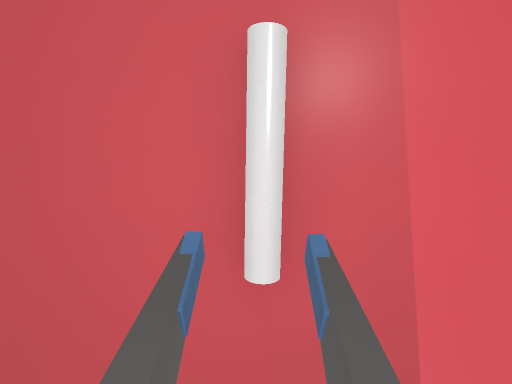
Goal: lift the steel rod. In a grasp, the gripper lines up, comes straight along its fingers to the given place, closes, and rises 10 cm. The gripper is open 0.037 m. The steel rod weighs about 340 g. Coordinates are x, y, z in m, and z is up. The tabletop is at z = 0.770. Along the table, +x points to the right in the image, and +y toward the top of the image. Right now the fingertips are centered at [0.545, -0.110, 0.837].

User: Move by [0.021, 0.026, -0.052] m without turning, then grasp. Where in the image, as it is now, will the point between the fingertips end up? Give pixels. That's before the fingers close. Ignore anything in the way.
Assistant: [295, 167]

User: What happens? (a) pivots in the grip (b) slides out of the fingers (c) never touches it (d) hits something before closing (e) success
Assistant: d

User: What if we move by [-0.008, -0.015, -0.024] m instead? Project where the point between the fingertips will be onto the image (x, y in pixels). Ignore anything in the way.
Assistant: [237, 260]

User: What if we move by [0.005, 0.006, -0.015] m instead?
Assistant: [266, 221]
